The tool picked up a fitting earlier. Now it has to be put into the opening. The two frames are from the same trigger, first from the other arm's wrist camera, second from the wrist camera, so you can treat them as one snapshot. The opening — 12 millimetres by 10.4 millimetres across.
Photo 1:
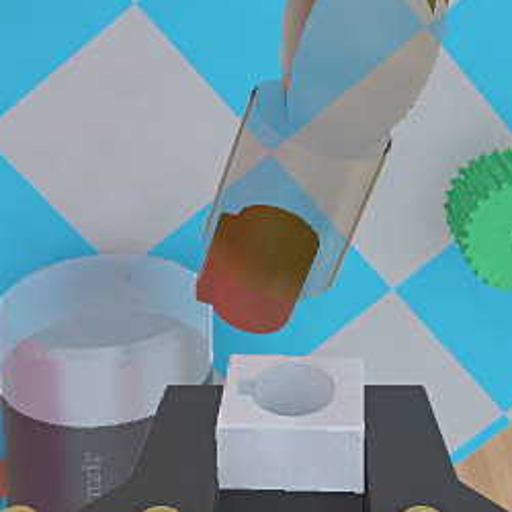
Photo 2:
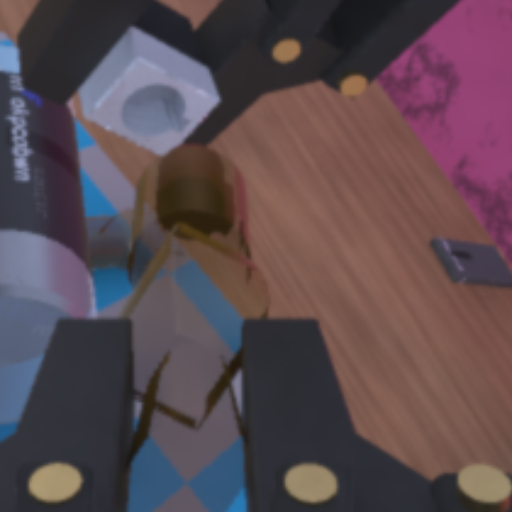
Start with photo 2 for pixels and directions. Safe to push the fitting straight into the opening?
Not yet. Swing the fitting's rear end 8.7 degrees right and 17.5 degrees to the far side, pivoting on its leading end. Turn it 8.1 degrees clockwise, as seen from its rear end. Shift the fitting 2.9 mm left and 4.4 mm to the near side. Then push it straight in.
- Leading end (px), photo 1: (248, 305)
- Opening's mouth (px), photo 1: (293, 388)
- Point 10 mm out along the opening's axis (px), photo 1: (292, 317)
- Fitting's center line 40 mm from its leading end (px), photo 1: (364, 5)
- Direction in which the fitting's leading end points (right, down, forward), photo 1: [-0.32, 0.87, 0.37]
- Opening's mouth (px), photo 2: (153, 110)
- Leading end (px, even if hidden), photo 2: (191, 172)
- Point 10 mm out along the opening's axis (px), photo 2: (165, 152)
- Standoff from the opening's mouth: 11.1 mm
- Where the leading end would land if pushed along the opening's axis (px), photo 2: (176, 125)
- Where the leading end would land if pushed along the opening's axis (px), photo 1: (250, 385)
